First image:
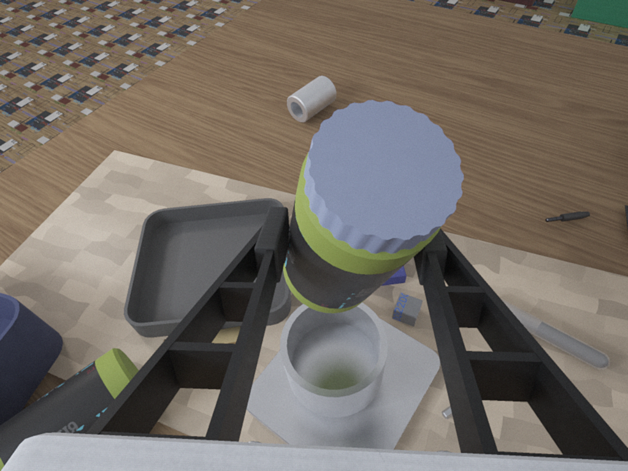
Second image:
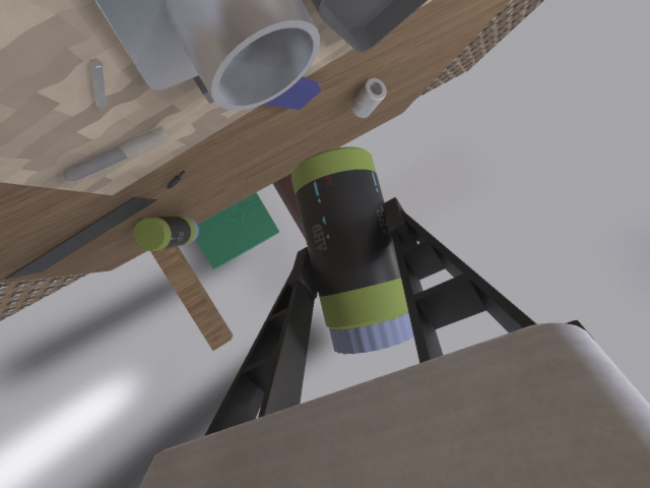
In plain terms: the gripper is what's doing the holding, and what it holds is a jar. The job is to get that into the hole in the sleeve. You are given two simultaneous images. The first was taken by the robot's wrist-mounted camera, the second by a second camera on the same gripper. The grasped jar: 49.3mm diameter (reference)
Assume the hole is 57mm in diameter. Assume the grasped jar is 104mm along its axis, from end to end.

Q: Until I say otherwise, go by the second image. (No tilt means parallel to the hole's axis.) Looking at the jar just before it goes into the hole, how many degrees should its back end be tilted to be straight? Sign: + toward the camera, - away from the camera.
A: -13°
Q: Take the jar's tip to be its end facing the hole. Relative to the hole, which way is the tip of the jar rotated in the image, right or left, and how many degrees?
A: Right, 15 degrees
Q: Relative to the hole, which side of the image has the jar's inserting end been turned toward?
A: Right
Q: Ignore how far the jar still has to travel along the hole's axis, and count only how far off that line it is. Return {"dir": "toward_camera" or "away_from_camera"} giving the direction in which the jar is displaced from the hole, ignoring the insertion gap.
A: {"dir": "away_from_camera"}
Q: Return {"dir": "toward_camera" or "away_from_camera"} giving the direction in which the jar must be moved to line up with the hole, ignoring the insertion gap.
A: {"dir": "toward_camera"}
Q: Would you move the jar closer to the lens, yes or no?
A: Yes
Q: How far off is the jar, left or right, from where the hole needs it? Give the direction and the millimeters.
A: 5 mm right
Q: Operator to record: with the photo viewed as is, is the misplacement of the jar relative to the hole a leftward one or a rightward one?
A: Rightward
